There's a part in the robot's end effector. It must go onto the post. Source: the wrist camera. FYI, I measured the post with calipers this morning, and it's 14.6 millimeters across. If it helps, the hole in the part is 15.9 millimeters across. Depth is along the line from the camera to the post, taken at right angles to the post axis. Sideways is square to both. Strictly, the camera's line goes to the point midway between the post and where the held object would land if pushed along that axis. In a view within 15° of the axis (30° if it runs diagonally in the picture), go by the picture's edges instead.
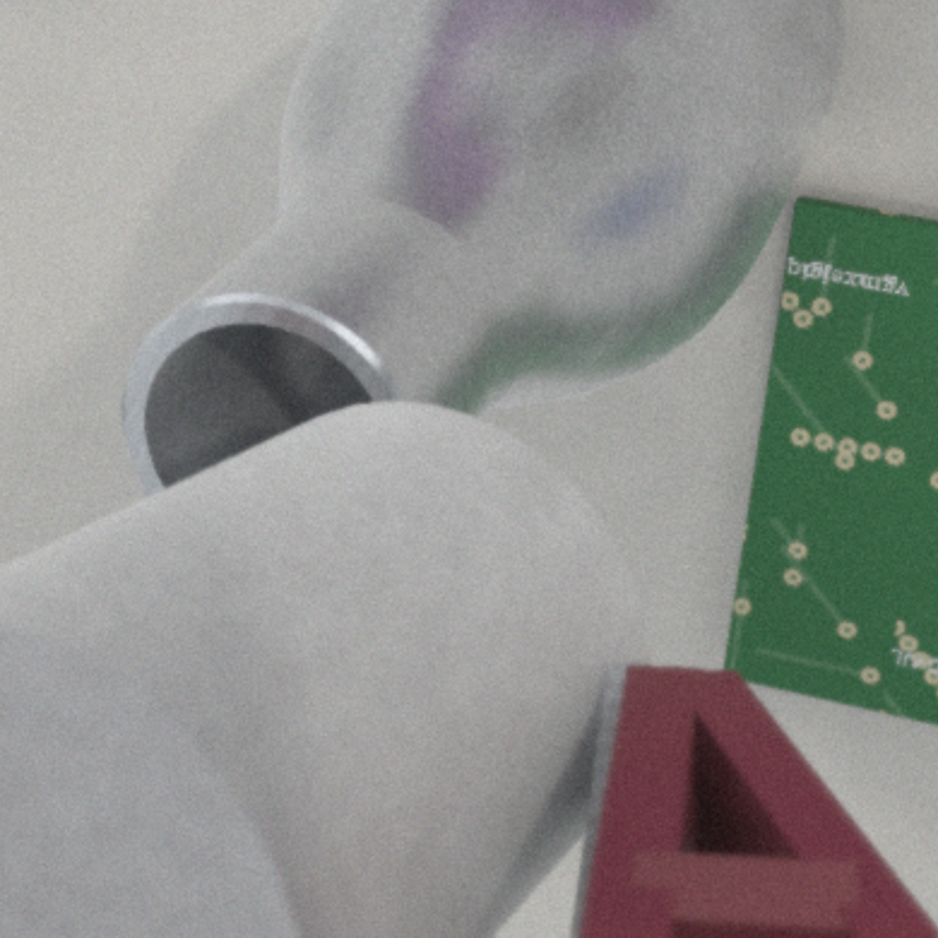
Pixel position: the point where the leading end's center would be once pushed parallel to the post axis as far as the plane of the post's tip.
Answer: (486, 537)

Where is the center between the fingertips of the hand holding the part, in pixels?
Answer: (305, 713)

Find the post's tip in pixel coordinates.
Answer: (265, 445)

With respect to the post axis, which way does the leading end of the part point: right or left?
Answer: Right

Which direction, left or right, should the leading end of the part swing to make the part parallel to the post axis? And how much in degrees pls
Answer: Left, 12°

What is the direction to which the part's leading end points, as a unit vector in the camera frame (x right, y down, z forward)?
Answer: [0.38, -0.18, 0.91]

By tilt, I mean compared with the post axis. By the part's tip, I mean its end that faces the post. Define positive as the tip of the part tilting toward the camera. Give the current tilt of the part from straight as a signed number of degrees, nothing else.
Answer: -3

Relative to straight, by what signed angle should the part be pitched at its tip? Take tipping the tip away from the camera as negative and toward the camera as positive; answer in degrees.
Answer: +3°

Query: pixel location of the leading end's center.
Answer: (423, 639)

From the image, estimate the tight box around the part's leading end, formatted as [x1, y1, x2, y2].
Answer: [214, 400, 653, 868]

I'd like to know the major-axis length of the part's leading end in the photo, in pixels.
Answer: 493 px

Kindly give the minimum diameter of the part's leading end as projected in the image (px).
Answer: 412 px

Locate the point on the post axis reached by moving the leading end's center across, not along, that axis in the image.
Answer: (182, 536)

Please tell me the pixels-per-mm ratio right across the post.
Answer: 22.0

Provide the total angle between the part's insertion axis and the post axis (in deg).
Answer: 13°
